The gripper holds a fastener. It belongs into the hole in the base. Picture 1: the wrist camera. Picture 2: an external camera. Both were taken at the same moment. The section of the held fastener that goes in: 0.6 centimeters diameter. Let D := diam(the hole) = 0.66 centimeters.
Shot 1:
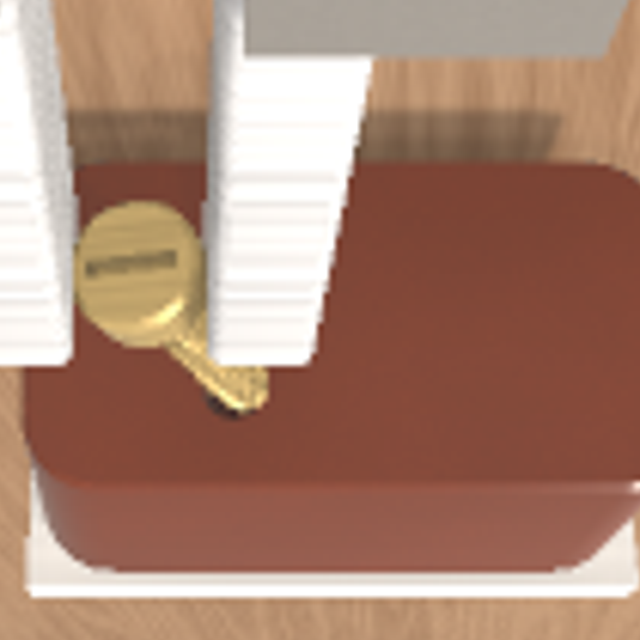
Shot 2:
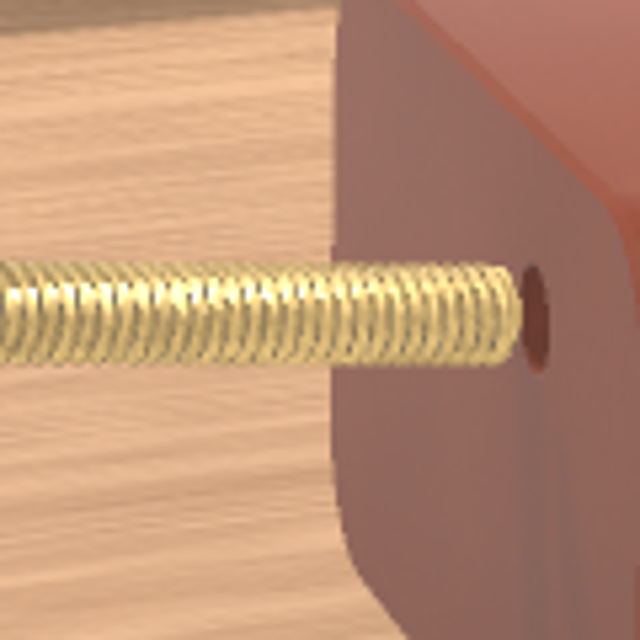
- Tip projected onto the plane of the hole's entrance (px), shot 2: [529, 313]
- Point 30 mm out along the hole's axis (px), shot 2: [28, 353]
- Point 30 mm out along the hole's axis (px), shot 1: [245, 262]
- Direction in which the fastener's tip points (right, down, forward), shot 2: [0.83, 0.08, 0.55]
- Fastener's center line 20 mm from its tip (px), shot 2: [198, 313]

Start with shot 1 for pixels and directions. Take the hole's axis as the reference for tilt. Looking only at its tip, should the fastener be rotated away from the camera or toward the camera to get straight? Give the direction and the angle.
Toward the camera, 10°
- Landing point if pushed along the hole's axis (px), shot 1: [243, 392]
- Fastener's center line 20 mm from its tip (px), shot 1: [196, 334]
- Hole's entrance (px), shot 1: [233, 391]
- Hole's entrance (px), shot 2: [534, 319]

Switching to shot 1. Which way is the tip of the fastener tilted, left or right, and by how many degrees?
Right, 15 degrees

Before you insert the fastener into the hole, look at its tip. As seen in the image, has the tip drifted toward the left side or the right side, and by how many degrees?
The right side, 15 degrees
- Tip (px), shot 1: [244, 384]
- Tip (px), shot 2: [496, 315]
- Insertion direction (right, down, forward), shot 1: [0.00, 0.37, 0.93]

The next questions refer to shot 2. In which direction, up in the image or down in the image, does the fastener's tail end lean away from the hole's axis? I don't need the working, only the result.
Up
